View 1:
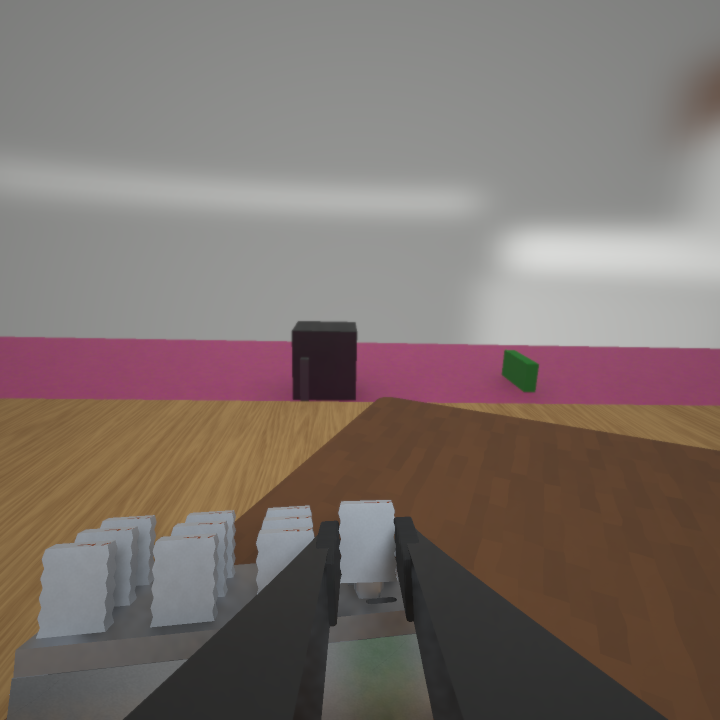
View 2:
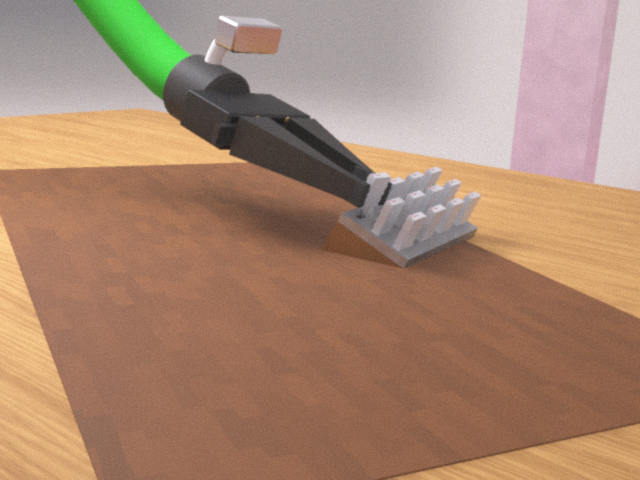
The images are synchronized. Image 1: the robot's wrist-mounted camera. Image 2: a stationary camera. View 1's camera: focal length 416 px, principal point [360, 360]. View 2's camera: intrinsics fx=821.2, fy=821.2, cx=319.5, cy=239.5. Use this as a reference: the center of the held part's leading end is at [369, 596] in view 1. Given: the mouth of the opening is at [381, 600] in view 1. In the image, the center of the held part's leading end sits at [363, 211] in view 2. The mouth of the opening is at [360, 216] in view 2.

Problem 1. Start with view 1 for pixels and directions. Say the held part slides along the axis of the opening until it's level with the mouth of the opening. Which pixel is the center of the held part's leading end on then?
[369, 603]
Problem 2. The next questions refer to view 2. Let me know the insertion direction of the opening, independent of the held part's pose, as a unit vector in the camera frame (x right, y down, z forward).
[-0.37, 0.81, 0.45]
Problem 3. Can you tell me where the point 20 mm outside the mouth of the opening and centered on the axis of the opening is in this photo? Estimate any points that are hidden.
[371, 193]
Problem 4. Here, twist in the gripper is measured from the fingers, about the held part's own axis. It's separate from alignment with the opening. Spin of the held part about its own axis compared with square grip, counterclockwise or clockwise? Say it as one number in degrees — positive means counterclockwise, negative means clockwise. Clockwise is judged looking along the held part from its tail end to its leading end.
0
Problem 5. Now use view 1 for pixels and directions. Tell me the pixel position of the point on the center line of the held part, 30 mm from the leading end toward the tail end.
[366, 505]
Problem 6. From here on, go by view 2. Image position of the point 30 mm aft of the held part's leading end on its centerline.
[379, 176]
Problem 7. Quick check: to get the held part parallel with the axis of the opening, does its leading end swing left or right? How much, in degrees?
0 degrees
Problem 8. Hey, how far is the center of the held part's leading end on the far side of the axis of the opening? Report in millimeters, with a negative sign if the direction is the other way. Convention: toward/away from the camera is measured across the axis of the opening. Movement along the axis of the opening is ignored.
4.9
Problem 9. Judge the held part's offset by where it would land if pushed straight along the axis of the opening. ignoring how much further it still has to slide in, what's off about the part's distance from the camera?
it's too far
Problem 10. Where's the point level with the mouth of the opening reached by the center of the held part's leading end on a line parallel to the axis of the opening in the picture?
[361, 214]
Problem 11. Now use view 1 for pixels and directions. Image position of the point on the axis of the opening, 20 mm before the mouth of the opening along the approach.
[379, 540]
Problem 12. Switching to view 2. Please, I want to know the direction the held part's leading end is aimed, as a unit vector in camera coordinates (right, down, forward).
[-0.38, 0.81, 0.45]
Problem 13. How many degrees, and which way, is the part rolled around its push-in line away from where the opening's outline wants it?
8° clockwise.
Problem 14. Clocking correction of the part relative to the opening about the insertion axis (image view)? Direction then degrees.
CCW 8 deg
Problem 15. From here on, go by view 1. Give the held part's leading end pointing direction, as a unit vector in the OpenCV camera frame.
[0.03, 0.99, -0.15]
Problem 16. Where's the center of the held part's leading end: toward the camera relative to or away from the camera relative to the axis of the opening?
toward
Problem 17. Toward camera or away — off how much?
2.5 mm toward the camera.
